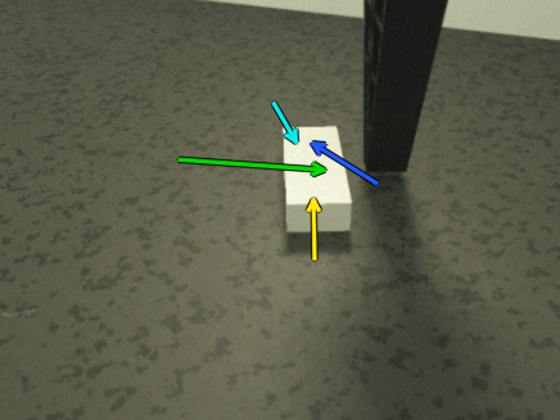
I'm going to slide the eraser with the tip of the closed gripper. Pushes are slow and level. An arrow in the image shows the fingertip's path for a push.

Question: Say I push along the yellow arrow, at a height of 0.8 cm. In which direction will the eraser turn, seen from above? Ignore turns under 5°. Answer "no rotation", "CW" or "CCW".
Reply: no rotation
